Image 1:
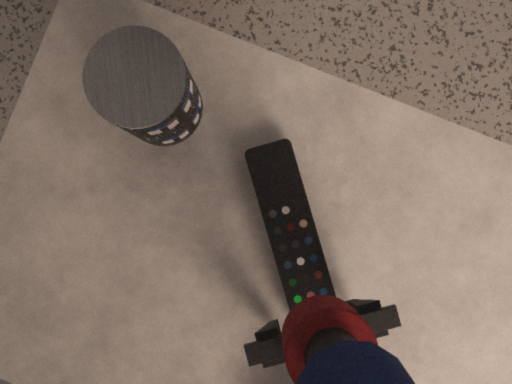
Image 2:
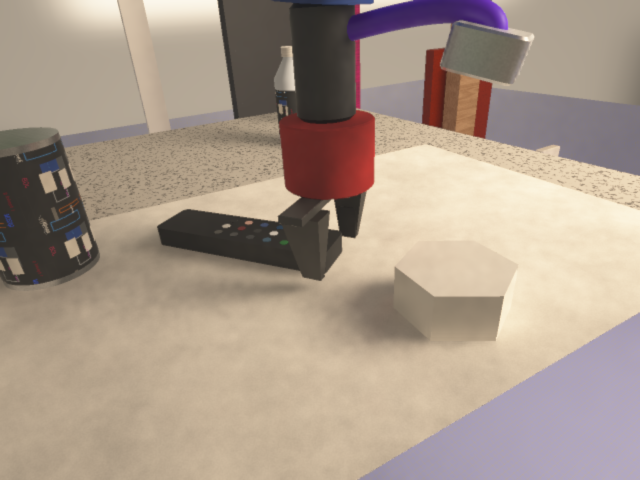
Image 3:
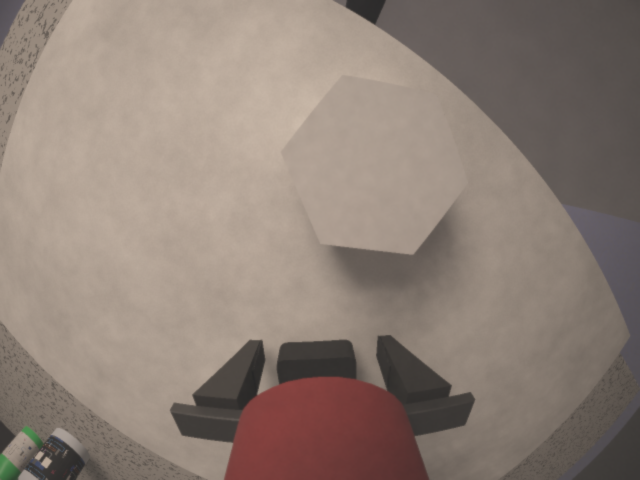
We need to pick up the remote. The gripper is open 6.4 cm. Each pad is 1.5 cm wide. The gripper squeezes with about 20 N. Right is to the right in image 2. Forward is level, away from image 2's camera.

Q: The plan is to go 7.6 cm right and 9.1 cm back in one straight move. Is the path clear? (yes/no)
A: no
